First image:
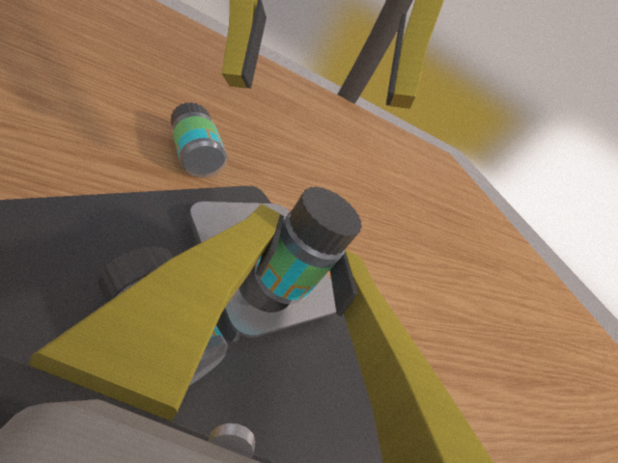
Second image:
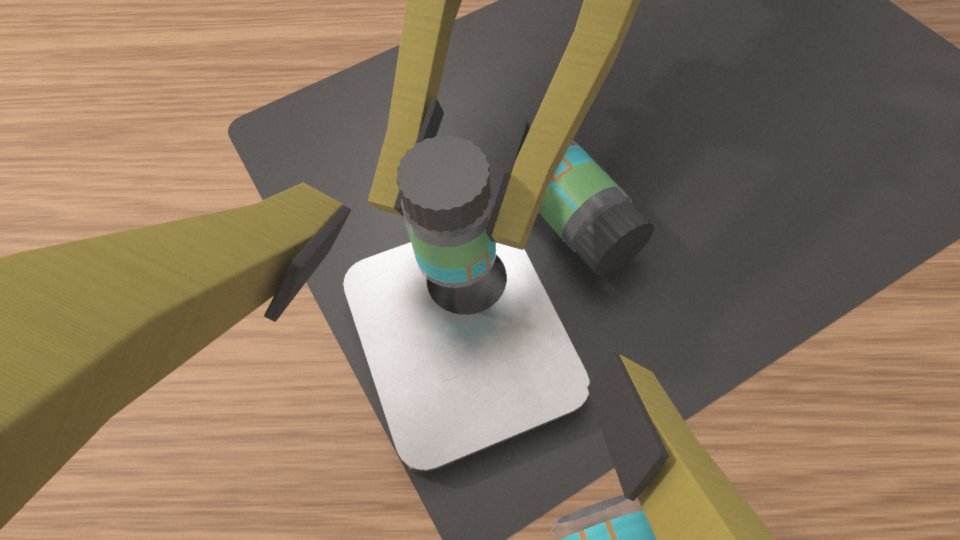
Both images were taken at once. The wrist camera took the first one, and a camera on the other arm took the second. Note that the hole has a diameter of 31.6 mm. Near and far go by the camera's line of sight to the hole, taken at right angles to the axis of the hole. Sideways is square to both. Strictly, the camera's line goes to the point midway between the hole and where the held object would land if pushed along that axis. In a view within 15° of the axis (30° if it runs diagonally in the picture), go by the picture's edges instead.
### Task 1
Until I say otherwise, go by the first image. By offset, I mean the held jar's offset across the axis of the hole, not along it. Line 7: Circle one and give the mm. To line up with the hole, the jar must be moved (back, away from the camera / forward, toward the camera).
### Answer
Back, away from the camera, 1.5 mm
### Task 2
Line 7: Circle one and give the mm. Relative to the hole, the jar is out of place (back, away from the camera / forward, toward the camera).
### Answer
Forward, toward the camera, 1.5 mm
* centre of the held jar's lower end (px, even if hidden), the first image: (281, 279)
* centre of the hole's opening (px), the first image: (266, 285)
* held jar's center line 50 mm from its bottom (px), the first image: (332, 210)
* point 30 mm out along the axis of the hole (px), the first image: (291, 250)
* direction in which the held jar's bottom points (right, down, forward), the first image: [-0.47, 0.67, 0.57]
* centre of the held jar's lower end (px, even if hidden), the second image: (456, 254)
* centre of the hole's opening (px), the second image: (466, 277)
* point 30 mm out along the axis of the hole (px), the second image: (460, 237)
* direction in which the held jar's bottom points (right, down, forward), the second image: [0.05, 0.48, 0.87]
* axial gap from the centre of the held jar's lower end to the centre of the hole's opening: 11.8 mm
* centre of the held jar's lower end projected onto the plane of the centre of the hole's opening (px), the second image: (458, 269)
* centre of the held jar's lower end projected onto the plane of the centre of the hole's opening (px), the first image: (271, 292)
